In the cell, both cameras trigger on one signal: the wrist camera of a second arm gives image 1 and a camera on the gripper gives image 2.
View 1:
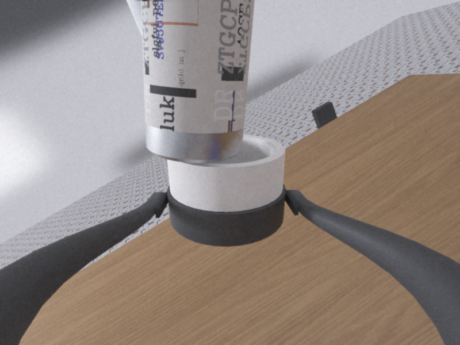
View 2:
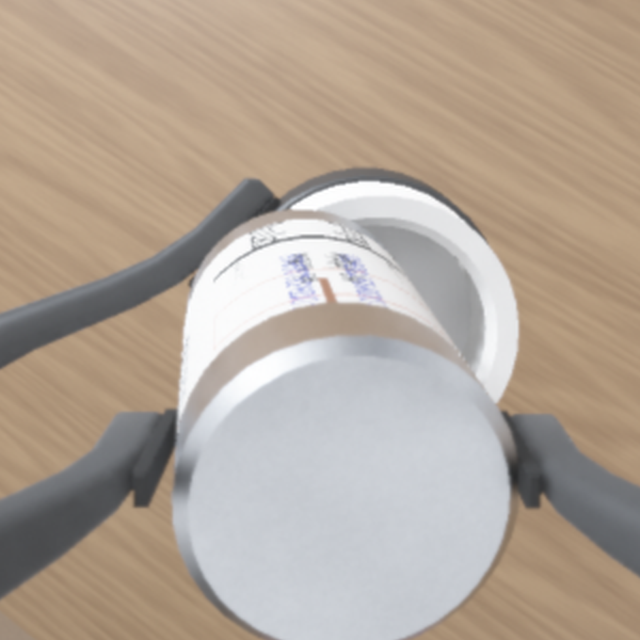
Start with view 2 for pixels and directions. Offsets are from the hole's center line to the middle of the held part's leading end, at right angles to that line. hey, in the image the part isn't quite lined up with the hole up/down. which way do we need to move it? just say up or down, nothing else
down
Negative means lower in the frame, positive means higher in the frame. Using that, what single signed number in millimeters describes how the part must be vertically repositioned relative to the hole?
-5 mm
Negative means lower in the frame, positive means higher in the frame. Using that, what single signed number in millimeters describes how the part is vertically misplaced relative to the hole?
+5 mm
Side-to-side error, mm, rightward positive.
-16 mm
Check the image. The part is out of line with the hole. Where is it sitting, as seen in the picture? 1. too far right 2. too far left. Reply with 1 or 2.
2
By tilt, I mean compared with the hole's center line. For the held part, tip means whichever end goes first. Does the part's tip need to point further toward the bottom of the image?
Yes
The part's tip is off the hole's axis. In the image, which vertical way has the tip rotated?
Up
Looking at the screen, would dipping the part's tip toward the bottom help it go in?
Yes
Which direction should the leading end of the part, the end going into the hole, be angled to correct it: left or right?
right
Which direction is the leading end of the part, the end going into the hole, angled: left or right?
left
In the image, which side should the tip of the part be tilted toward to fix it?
Right
